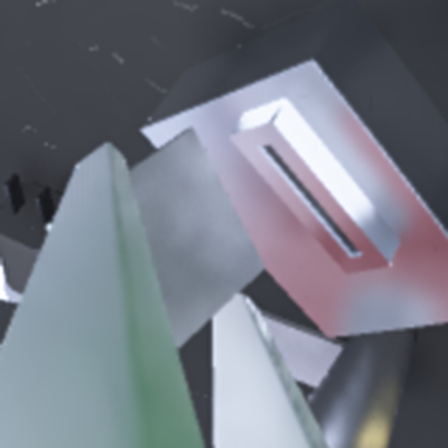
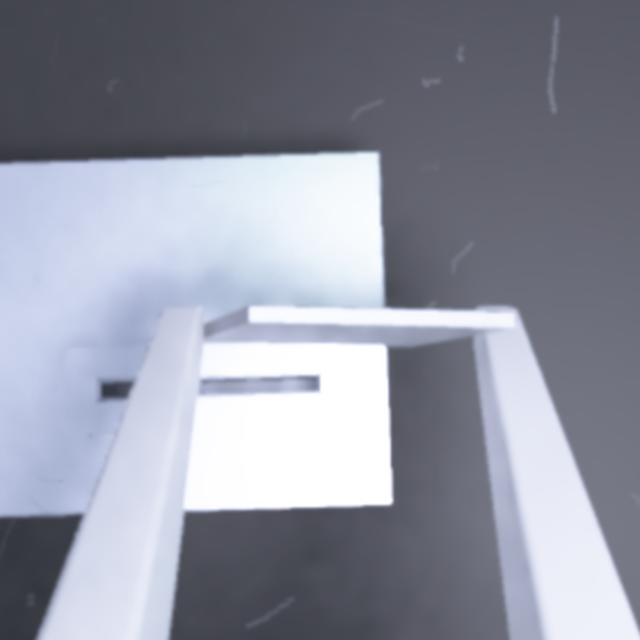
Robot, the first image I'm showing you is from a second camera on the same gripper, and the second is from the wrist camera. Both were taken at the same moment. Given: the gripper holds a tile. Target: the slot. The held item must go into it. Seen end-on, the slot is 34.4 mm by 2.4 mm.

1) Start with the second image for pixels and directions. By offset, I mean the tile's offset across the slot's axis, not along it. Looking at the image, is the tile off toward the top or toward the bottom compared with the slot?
It's off toward the top of the image.

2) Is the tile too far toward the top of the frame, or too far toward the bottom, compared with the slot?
Too far toward the top

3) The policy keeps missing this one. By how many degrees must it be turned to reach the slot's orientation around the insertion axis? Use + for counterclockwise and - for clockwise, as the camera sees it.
2°

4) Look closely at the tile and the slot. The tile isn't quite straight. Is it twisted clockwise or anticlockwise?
clockwise

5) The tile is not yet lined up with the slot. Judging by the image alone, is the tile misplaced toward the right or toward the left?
Toward the right

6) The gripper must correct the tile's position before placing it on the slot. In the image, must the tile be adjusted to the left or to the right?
To the left

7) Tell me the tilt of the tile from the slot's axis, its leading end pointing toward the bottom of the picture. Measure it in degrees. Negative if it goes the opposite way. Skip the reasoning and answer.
0
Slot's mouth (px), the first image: (311,203)
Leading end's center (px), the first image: (227,198)
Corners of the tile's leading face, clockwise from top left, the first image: (187,128), (193,126), (266,266), (259,267)
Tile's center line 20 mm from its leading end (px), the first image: (166,247)
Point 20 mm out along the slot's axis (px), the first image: (275,271)
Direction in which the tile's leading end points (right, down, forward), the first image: [0.63, -0.35, 0.70]
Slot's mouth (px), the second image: (209,386)
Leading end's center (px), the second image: (301,338)
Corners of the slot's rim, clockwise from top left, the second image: (99,382), (318,375), (318,391), (99,398)
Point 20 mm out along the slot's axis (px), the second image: (196,383)
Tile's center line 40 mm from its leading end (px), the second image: (383,317)
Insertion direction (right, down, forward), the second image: [0.00, 0.24, 0.97]
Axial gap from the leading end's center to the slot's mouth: 11.7 mm
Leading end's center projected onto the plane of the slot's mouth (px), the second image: (303,342)
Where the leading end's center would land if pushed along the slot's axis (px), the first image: (250,161)
